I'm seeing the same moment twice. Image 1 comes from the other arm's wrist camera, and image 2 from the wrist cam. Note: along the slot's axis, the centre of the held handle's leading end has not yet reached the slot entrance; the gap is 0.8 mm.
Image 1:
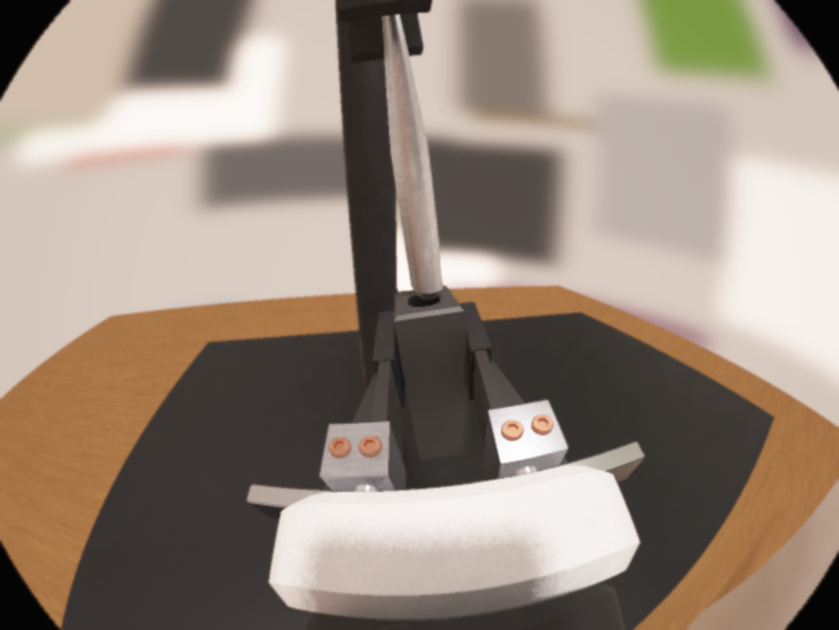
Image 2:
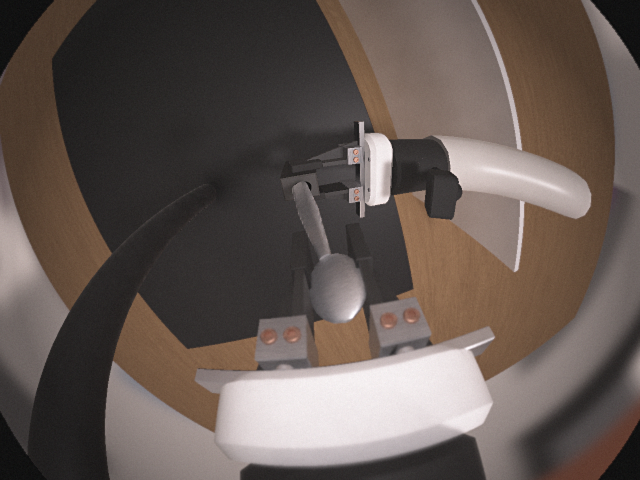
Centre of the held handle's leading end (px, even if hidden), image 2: (299, 186)
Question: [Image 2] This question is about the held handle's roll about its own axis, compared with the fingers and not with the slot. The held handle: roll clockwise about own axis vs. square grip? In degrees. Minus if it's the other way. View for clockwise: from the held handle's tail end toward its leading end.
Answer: -21.5
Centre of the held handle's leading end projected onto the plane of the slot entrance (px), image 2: (299, 186)
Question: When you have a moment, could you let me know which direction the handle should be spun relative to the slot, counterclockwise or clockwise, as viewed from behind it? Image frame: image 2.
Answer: Clockwise
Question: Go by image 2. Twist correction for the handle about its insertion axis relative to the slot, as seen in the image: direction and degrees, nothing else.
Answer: clockwise 21.5°
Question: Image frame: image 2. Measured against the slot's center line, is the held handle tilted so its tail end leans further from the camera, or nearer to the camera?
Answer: Nearer
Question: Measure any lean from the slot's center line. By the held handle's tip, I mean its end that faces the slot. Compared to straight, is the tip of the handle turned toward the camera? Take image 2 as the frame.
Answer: No
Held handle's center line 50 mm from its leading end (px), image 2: (307, 208)
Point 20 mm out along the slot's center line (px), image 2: (302, 195)
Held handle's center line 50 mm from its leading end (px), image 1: (410, 163)
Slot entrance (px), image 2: (302, 187)
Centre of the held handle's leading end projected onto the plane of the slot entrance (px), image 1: (427, 297)
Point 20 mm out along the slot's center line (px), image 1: (416, 248)
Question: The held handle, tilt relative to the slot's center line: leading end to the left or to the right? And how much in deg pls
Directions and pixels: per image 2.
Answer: Left, 8.3 deg
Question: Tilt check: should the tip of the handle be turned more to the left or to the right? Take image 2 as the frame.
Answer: right
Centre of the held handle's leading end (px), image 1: (427, 295)
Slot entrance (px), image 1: (423, 299)
